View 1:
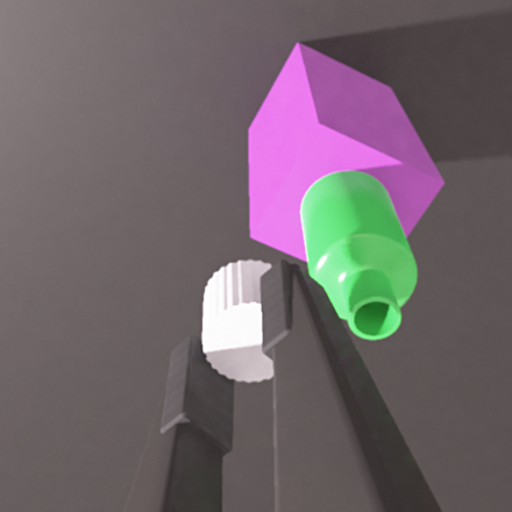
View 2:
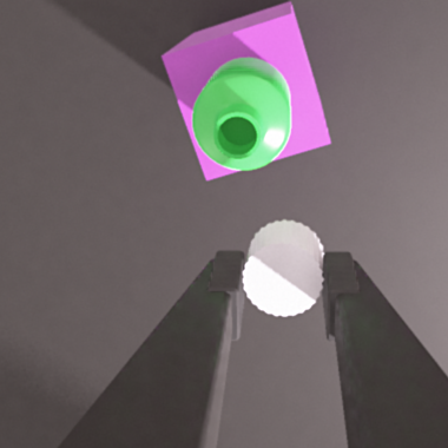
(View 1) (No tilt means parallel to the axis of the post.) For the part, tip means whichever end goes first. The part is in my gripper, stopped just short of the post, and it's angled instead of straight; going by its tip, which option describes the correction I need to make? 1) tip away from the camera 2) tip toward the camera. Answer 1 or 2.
2

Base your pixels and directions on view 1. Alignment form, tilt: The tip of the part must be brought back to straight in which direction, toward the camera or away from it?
The tip must be brought back 2.1° toward the camera.

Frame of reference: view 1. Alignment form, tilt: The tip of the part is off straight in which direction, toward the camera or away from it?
The tip is off straight by 2.1° away from the camera.

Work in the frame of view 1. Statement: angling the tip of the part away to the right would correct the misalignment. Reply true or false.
true

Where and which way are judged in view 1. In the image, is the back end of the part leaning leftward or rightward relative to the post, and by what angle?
Rightward, 2.1°

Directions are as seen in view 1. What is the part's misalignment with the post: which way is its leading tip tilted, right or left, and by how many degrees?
Left, 2.1 degrees

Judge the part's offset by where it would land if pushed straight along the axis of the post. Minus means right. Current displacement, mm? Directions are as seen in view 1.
26.0 mm

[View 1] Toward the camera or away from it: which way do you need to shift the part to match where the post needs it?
Away

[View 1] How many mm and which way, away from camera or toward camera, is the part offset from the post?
15.3 mm toward the camera.
